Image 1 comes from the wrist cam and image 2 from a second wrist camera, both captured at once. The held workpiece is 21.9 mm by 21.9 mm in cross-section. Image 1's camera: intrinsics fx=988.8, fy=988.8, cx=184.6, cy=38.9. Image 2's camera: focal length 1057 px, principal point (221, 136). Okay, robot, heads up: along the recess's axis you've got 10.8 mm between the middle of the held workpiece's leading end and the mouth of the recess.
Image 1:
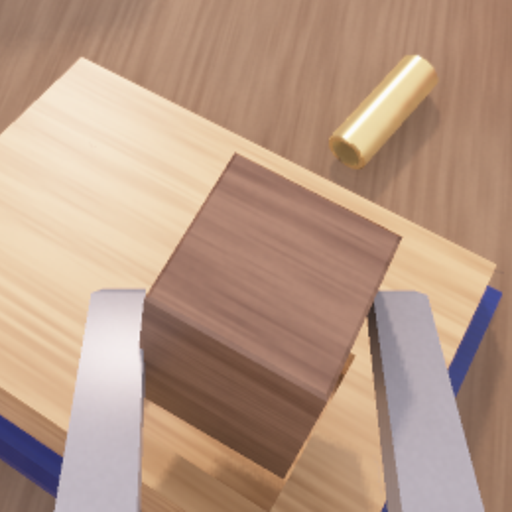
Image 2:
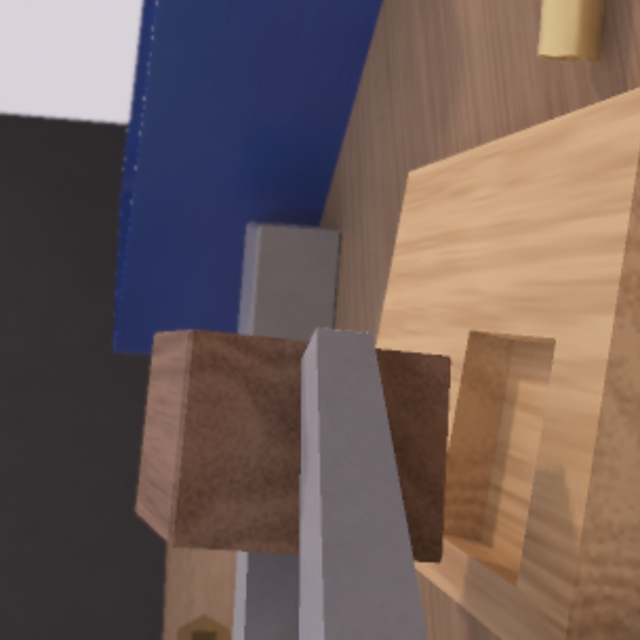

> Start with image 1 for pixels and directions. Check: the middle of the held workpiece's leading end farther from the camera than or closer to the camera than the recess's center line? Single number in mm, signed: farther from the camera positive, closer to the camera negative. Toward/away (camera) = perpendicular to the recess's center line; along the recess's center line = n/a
-3

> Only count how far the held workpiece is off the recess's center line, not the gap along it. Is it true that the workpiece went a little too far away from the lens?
No

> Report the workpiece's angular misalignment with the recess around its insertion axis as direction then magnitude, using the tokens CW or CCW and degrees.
CCW 4

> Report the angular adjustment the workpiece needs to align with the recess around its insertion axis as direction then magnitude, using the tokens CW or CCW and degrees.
CW 4

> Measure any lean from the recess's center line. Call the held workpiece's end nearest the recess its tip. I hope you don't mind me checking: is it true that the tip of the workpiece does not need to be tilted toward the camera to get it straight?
No

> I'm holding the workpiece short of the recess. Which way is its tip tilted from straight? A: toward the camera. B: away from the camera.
B

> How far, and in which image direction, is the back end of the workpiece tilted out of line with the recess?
3° to the right

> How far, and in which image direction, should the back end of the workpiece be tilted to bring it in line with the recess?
3° to the left

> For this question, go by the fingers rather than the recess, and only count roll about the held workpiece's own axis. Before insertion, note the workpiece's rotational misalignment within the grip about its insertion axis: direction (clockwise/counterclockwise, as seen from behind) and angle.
Clockwise, 28°

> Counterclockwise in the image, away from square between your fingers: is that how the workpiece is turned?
No

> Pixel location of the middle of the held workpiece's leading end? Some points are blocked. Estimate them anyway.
(244, 363)

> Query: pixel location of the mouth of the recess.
(231, 379)

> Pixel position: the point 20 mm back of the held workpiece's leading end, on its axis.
(265, 302)

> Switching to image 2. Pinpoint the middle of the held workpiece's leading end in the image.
(408, 448)

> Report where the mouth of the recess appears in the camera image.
(489, 443)

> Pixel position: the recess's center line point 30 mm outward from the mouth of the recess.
(254, 392)

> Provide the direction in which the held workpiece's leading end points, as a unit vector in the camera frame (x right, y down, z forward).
[0.97, 0.14, 0.21]

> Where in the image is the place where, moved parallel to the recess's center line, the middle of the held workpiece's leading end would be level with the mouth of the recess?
(494, 467)

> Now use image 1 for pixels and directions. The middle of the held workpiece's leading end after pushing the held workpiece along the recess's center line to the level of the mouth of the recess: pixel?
(237, 401)
